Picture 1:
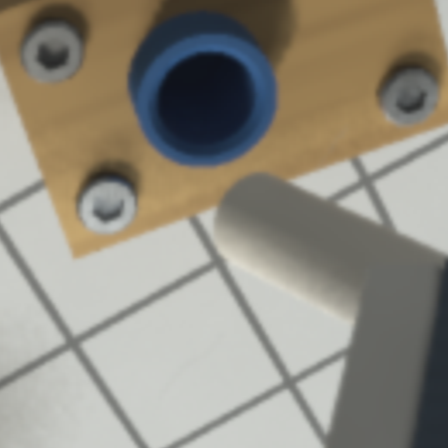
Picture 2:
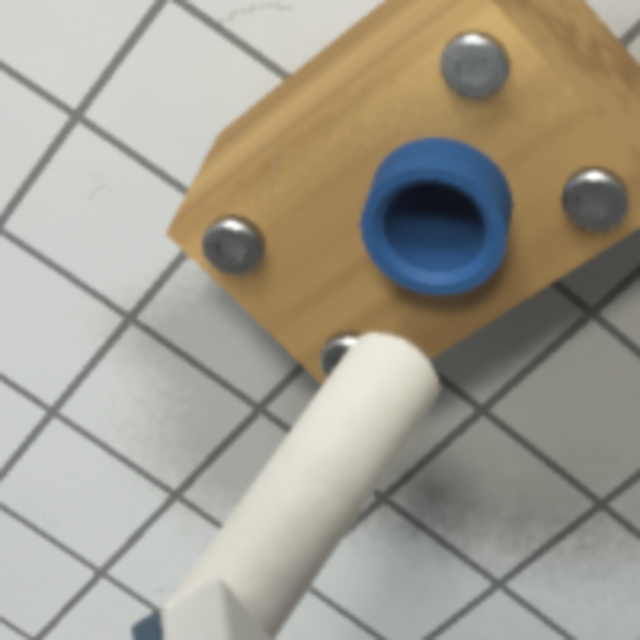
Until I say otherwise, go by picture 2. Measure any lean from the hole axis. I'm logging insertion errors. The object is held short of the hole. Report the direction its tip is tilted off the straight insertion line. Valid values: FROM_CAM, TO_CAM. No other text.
TO_CAM
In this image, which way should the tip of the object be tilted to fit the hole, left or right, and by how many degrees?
Left, 15.6 degrees
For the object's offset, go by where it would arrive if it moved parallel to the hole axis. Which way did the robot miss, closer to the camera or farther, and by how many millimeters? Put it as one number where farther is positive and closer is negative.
-1.1 mm
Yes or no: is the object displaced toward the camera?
Yes
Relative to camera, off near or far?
Near
